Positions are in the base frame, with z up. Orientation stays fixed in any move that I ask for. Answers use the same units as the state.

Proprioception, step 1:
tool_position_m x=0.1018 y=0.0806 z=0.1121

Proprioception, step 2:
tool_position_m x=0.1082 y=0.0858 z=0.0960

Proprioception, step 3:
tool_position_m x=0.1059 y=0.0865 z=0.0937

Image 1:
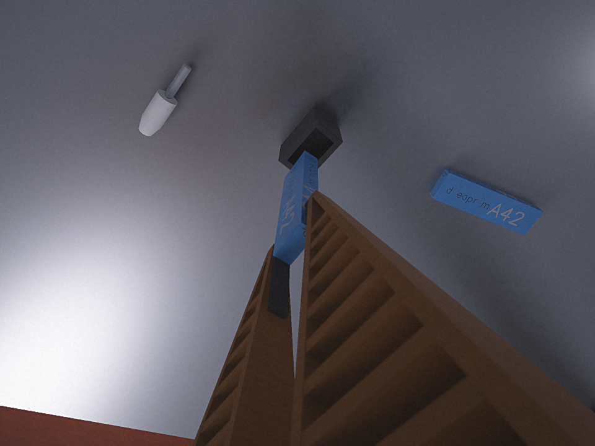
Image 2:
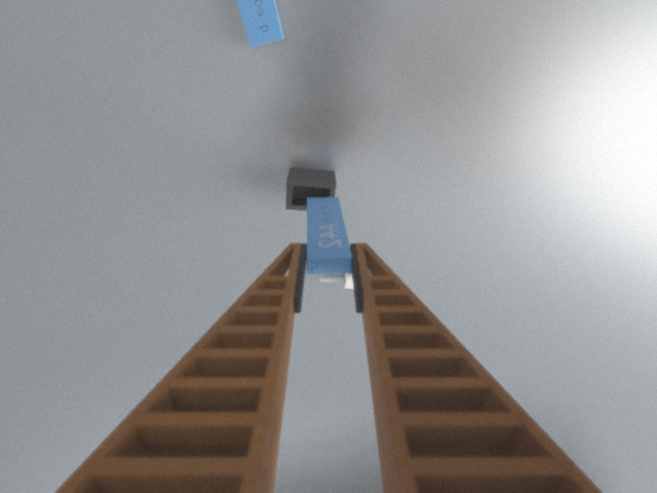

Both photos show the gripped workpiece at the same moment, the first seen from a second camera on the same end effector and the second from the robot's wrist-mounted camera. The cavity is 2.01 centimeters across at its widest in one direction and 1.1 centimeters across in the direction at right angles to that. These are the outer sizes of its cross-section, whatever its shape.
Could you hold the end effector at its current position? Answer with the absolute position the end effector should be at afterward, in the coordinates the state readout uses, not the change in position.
x=0.1059 y=0.0865 z=0.0937
